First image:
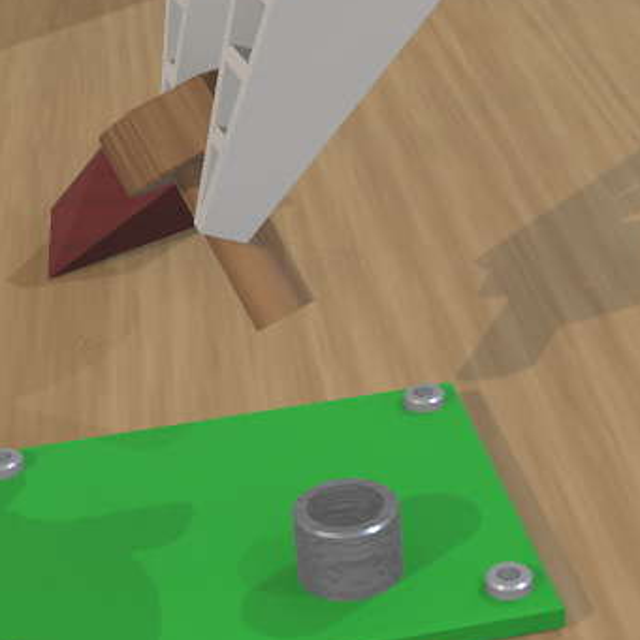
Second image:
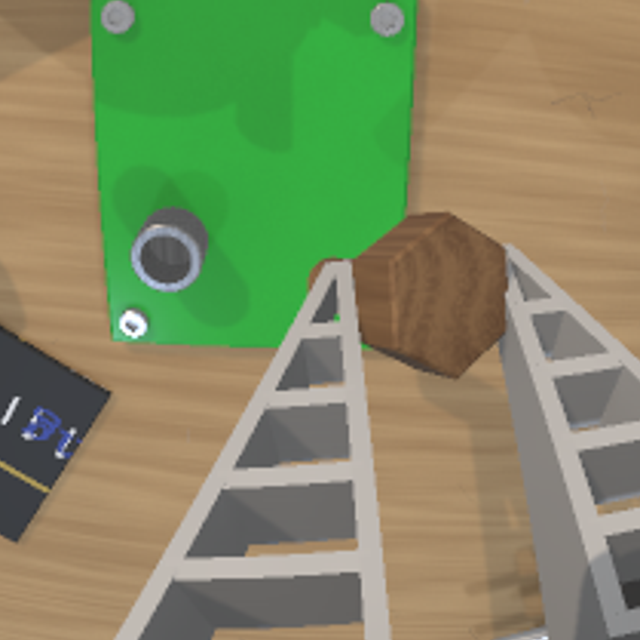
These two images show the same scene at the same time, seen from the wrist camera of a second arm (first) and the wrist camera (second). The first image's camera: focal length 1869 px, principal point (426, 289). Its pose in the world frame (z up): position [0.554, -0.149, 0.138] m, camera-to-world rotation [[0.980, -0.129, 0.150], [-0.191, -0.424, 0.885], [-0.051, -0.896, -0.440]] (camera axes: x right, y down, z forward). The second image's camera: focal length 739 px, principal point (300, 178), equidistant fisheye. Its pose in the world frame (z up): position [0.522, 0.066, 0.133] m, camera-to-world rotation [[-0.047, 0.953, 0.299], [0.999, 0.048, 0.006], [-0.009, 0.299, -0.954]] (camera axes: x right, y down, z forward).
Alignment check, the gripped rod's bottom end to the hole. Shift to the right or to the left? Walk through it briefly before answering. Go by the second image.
Tip at (331, 284), hole at (165, 259)
Gap along the axis ≈ 12.2 mm
Pushed straight in, it lands at (329, 254)
Its miss has a component of 160.8 px to the right
Scale that way ≈ 5.66 px/mm
Offset = 160.8 / 5.66 = 28.4 mm
Answer: left
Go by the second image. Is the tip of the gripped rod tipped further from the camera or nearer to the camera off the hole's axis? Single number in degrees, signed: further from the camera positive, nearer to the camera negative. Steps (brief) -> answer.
Tip at (331, 284)
30 mm back along its center line: (442, 295)
If it were straight, that would be at (338, 388)
The difference has a component of 90.2 px nearer to the camera
At about 7.09 px/mm, that's 90.2 / 7.09 = 12.7 mm
Its rear end leans asin(12.7 / 30) = 25° that way, so its tip points further from the camera
Answer: 25
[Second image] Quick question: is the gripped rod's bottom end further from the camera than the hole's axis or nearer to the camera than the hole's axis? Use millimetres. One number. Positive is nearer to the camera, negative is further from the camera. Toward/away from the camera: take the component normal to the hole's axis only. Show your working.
The second image: tip at (331, 284), hole at (165, 259)
The first image: tip at (286, 315), hole at (345, 505)
Let g be the gap along the axis, d the offset away from the second image's camera, and s the offset to the right in the second image
s ≈ 28.4 mm
In the second image it looks -6.9 mm out along the axis: 0.44 g + 0.87 d - 0.22 s = -6.9
In the first image it looks 25.7 mm out along the axis: 0.84 g - 0.02 d + 0.54 s = 25.7
Solving: g = 12.2 mm, d = -6.9 mm
Answer: 6.9
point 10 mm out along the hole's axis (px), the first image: (339, 434)
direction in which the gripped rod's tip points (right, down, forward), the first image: [0.48, 0.88, 0.05]
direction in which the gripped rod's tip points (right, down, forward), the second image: [-0.43, 0.08, 0.90]
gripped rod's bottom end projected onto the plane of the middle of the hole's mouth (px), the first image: (293, 395)
